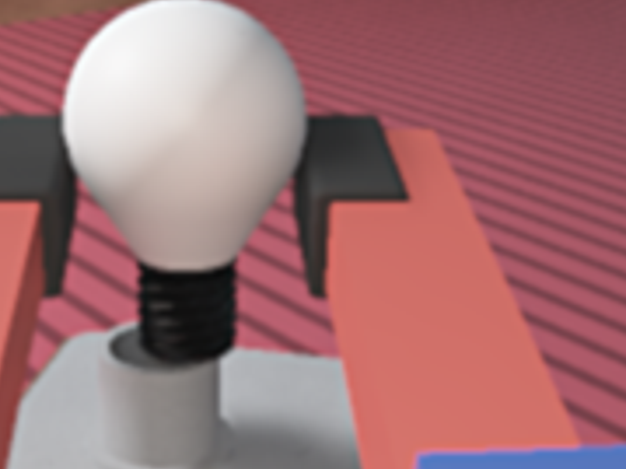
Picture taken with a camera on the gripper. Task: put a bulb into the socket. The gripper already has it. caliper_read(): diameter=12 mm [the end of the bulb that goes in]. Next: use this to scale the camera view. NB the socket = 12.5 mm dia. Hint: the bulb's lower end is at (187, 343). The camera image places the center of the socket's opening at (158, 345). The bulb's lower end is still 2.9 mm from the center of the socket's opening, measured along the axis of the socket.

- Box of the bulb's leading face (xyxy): [139, 322, 236, 366]
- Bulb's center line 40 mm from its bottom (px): (184, 6)
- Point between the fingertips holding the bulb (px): (185, 163)
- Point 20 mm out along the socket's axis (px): (157, 192)
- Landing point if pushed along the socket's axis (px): (187, 365)
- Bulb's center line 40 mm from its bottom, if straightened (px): (188, 6)

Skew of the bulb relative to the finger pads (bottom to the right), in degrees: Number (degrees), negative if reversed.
1

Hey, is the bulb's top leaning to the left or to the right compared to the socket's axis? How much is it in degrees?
Left, 1 degree

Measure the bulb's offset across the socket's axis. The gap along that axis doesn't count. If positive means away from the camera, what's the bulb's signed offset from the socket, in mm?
-5 mm
